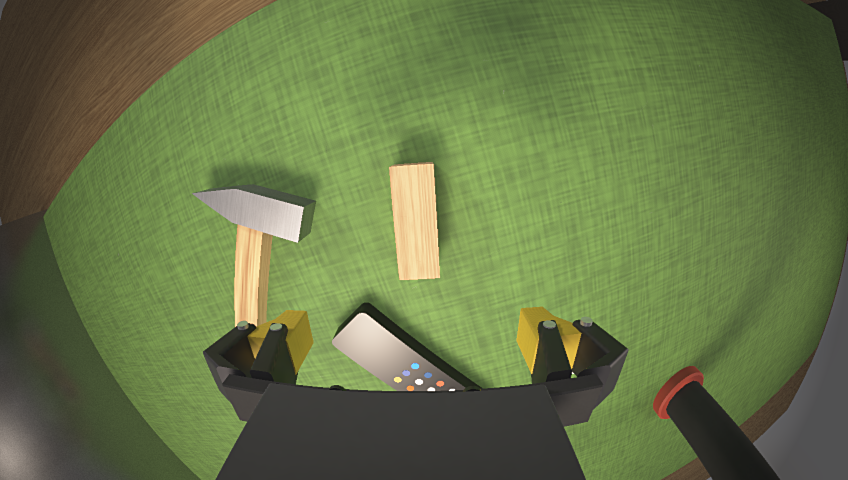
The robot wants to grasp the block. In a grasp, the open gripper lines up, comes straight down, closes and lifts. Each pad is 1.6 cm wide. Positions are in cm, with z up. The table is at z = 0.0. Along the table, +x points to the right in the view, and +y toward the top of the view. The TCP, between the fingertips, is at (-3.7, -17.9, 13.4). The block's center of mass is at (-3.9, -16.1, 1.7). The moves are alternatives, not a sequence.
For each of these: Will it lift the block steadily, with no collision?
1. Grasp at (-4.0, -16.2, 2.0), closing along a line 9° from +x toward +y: Yes.
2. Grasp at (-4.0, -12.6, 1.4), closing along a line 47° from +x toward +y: No.
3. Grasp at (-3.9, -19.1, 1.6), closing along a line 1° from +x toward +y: Yes.
